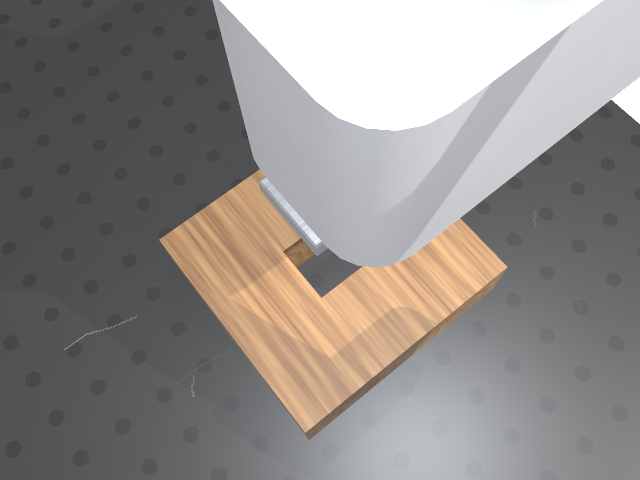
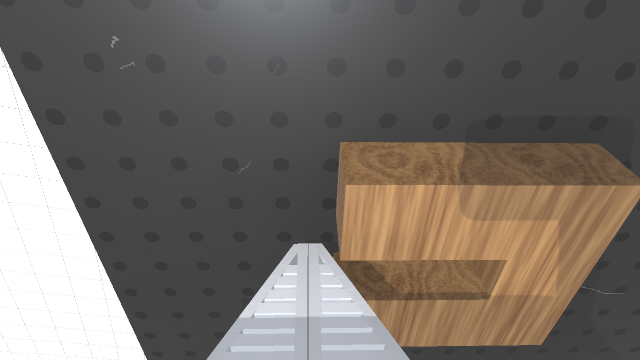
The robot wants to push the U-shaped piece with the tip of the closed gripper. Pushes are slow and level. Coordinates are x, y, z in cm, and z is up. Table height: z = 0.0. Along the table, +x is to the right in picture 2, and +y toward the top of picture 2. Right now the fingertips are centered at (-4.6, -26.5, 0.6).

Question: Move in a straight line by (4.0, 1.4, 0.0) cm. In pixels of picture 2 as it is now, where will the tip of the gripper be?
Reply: (433, 216)

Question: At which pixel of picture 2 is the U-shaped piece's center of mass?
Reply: (460, 255)

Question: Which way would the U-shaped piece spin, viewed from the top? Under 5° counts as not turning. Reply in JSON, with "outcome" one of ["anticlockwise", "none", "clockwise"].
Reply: {"outcome": "clockwise"}

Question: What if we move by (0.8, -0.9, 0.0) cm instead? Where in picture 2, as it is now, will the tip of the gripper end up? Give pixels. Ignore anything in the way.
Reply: (331, 266)

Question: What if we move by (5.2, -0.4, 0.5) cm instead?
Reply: (463, 265)
